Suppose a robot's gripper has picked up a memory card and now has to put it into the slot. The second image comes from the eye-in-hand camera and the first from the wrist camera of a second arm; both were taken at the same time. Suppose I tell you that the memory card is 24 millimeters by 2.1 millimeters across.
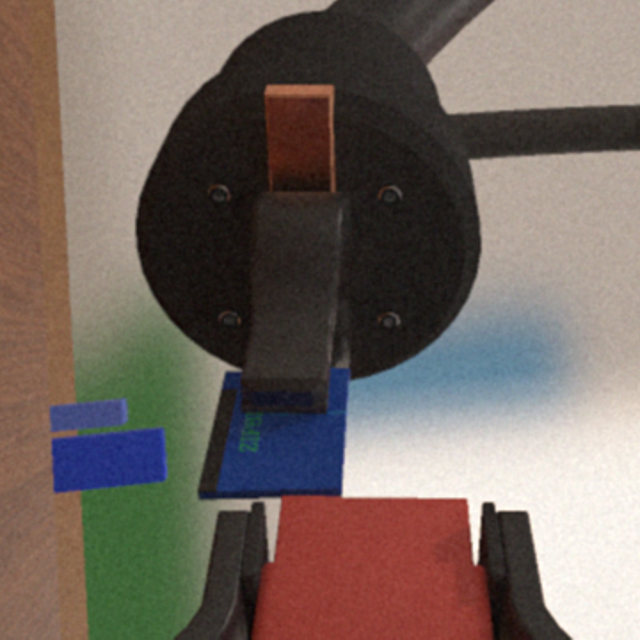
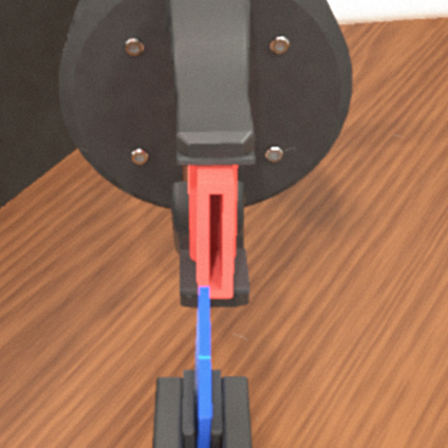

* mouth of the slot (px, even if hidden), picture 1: (374, 513)
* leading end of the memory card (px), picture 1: (269, 495)
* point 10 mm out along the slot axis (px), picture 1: (375, 467)
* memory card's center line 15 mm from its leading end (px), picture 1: (278, 432)
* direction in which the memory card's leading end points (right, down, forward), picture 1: [-0.01, 0.49, -0.87]
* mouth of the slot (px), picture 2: (215, 243)
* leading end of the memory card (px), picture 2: (201, 330)
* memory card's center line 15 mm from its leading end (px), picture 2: (202, 387)
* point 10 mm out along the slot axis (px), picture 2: (217, 276)
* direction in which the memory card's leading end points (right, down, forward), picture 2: [-0.02, -0.47, 0.88]
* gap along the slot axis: 7 mm
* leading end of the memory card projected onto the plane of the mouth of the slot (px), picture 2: (200, 308)
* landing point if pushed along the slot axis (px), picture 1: (265, 526)
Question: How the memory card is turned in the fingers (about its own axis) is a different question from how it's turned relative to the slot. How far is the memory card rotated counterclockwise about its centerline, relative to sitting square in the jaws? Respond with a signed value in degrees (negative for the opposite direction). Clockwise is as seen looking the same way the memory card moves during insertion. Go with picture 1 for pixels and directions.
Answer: -3
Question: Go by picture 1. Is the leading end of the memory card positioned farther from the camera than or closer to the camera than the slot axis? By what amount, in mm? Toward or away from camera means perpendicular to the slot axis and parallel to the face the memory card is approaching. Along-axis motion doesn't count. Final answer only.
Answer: 5 mm farther
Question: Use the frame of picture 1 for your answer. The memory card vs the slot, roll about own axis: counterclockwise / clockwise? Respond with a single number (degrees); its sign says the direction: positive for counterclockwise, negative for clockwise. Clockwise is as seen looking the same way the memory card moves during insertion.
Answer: -3
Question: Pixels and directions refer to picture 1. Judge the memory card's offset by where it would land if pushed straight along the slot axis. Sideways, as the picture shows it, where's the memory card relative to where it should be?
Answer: Too far left
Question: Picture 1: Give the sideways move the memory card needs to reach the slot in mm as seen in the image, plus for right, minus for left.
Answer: +17 mm
